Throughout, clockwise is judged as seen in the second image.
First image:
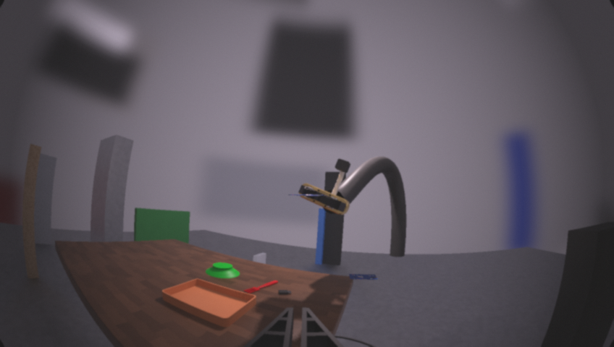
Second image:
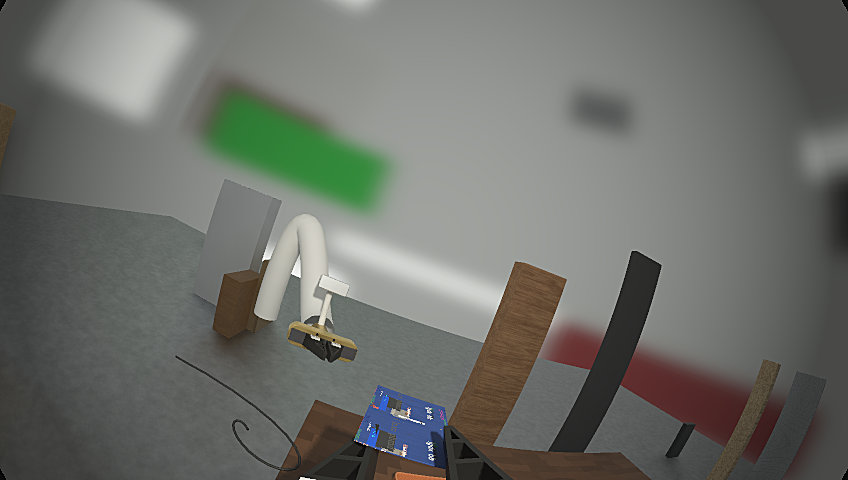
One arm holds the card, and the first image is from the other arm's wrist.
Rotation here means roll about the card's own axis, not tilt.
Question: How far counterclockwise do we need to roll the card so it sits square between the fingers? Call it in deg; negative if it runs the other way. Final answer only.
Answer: +20
